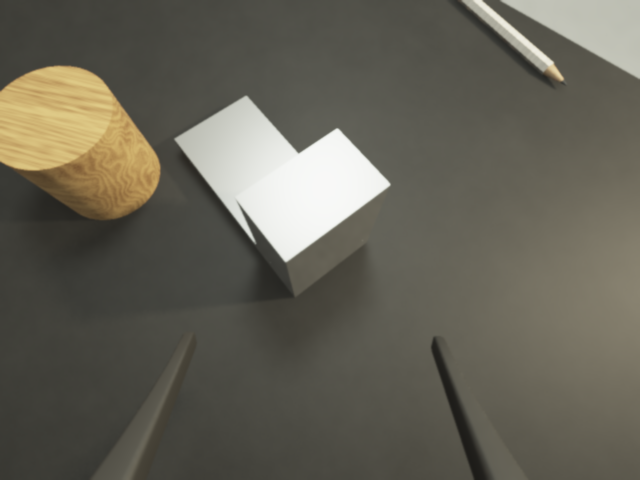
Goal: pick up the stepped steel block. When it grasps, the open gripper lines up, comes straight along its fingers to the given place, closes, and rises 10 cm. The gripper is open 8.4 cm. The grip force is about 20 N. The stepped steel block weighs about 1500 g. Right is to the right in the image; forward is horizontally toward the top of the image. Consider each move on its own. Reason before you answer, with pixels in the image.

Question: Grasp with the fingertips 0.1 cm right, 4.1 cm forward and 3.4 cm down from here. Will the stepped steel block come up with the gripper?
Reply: Open fingertips: (228, 256) and (403, 259)
Their height above the table: 3.9 cm
Way in: clear.
The fingers overlap it by 1.7 cm from their tips.
They meet a corner or a slope.
That's too steep for friction to hold.
Answer: No.

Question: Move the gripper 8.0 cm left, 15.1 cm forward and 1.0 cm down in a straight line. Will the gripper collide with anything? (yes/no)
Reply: Path of the gripper's tip: (314, 340) to (158, 37)
Height above the table: 7.4 cm to 6.4 cm
After 5.7 cm, a finger hits the stepped steel block at (353, 210).
Answer: yes

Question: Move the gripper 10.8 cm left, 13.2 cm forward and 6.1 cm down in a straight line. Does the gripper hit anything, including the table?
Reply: Path of the gripper's tip: (314, 340) to (142, 129)
Height above the table: 7.4 cm to 1.2 cm
After 6.0 cm, a finger hits the stepped steel block at (330, 240).
Answer: Yes

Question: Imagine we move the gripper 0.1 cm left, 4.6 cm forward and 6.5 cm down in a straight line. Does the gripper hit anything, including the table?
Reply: Path of the gripper's tip: (314, 340) to (313, 264)
Height above the table: 7.4 cm to 0.8 cm
Nothing is in the way.
Answer: No
